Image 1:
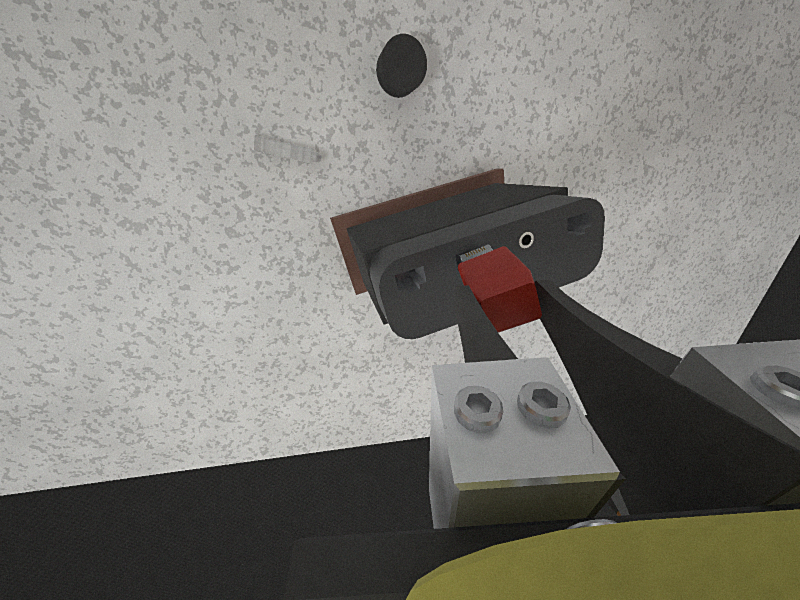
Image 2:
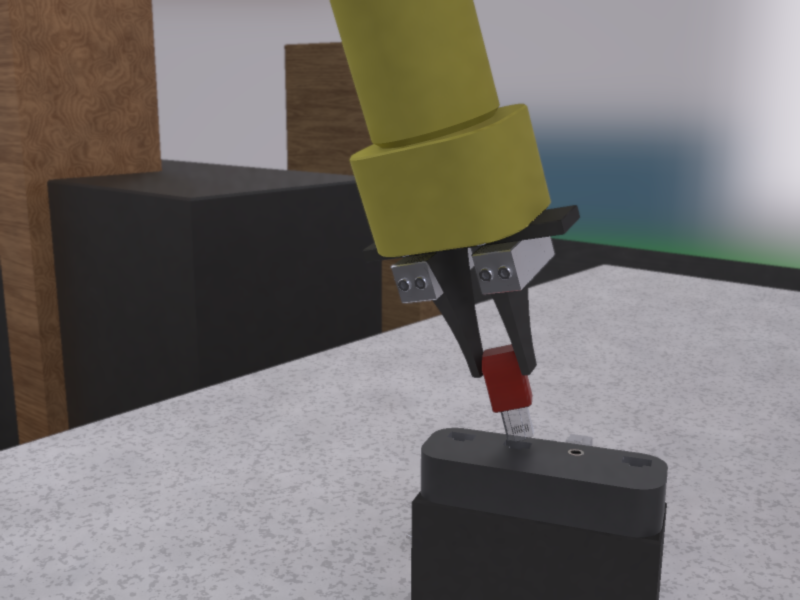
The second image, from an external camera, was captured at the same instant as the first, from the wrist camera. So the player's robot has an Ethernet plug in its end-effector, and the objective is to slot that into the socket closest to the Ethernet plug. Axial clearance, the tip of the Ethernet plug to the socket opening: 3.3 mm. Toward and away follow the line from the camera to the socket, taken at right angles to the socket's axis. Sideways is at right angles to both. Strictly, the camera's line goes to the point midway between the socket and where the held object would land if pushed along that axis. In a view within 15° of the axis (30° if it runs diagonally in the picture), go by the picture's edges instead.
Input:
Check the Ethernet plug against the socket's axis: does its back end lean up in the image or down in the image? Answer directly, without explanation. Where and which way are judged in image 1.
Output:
Down
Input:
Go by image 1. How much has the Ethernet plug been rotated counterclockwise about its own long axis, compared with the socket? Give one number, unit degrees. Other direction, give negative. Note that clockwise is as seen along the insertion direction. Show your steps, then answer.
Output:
Across its tip, its midline runs from x=462, y=262 to x=490, y=251
Matched to the socket, that would run from x=461, y=260 to x=491, y=253
So it's rolled about 10° counterclockwise
=> 10
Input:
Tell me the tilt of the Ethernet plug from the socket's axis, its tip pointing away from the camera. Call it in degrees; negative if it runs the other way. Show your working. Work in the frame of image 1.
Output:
Tip at x=476, y=257
30 mm back along its center line: x=499, y=291
If it were straight, that would be at x=524, y=282
The difference has a component of 13.4 px toward the camera
At about 2.6 px/mm, that's 13.4 / 2.6 = 5.2 mm
Its back end leans asin(5.2 / 30) = 10° that way, so its tip points away from the camera
=> 10
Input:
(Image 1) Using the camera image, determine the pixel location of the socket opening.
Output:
x=470, y=258
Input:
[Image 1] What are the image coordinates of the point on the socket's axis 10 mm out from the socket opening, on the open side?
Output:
x=482, y=265
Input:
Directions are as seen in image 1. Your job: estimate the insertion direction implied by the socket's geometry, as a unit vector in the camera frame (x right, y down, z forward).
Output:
[-0.25, -0.38, 0.89]
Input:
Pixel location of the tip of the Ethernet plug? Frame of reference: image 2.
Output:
x=520, y=436
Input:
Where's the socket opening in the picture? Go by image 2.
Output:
x=517, y=444
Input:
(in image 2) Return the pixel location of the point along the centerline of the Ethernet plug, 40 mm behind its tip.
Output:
x=499, y=351
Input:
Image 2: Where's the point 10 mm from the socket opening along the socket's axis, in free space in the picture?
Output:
x=518, y=422
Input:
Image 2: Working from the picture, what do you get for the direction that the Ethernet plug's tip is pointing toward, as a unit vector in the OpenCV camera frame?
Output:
[0.25, 0.95, 0.17]
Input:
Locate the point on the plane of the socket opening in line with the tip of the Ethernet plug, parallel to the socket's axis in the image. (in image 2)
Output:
x=520, y=443
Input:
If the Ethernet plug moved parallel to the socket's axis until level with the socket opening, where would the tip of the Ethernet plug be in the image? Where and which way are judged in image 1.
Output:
x=472, y=255
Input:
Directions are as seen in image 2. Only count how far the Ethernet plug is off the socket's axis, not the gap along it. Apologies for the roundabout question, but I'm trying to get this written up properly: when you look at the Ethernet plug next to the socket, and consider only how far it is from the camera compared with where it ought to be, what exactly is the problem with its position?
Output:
It's too far from the camera
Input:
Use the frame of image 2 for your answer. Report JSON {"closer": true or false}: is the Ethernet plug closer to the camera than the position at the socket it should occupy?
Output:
{"closer": false}
